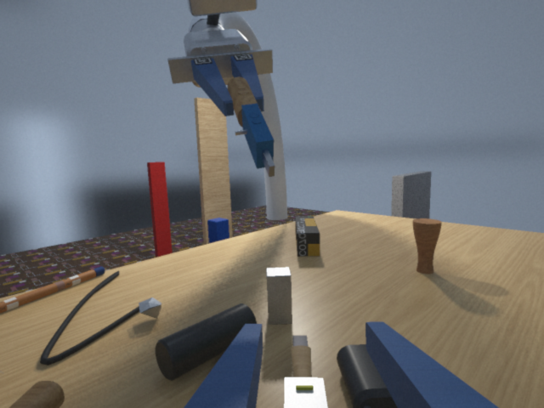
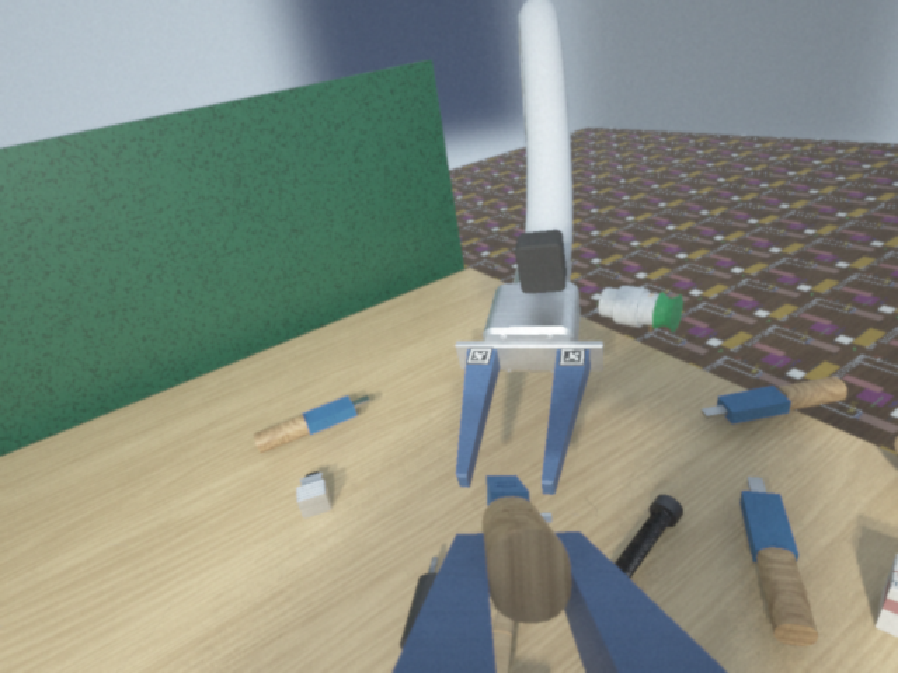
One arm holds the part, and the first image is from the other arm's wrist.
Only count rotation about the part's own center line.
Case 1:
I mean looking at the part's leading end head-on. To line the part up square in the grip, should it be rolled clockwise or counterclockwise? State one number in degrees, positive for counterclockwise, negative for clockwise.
0.0

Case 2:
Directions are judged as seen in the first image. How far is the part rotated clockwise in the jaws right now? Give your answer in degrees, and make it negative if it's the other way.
0.0
